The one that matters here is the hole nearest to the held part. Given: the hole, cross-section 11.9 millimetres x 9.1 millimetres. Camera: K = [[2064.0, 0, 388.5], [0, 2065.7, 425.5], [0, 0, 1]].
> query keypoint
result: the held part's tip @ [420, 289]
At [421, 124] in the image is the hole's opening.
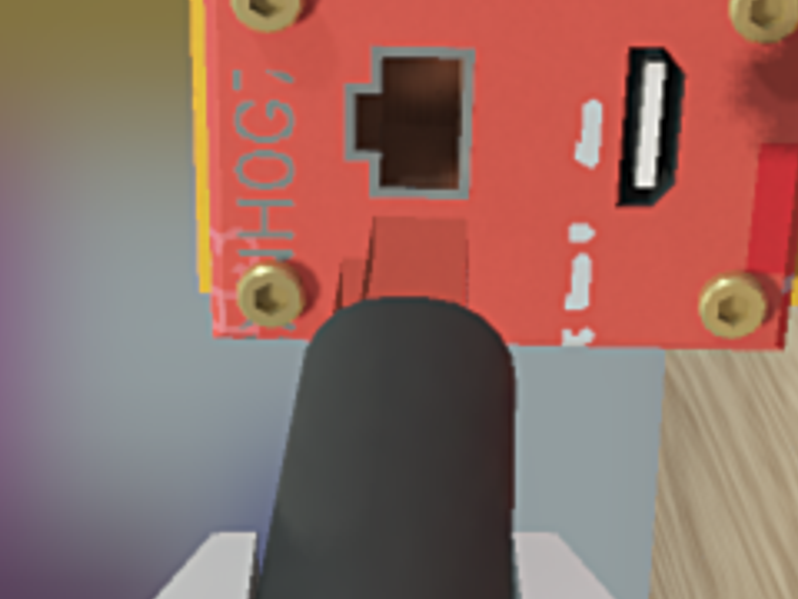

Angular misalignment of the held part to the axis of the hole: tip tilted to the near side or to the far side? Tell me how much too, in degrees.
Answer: 1 degree to the near side
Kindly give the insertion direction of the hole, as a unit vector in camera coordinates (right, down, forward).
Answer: [0.02, -0.49, 0.87]
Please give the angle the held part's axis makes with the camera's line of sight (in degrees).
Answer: 27
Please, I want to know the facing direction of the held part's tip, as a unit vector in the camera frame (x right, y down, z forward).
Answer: [0.06, -0.51, 0.86]
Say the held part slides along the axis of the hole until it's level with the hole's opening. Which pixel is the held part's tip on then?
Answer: [421, 124]
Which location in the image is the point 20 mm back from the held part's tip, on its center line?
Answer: [404, 434]
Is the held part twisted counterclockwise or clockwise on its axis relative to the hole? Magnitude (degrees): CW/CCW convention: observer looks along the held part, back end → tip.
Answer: 1 degree counterclockwise
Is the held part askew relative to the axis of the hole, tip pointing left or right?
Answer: right
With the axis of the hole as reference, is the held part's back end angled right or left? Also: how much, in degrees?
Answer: 3 degrees left
